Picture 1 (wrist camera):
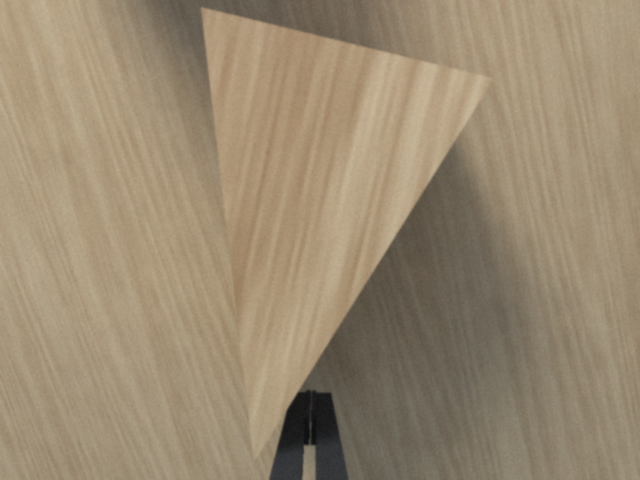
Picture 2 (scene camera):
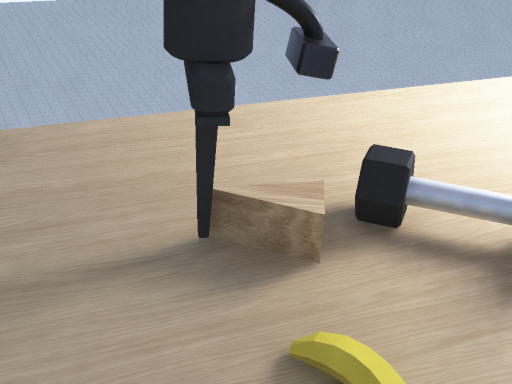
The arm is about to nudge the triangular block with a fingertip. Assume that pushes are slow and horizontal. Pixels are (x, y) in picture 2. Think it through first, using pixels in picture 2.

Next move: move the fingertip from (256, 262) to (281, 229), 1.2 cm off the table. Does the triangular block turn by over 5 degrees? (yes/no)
Center of mass: (283, 218)
The line of the push goes through the center of mass.
That leaves almost no lever to turn it.
Answer: no
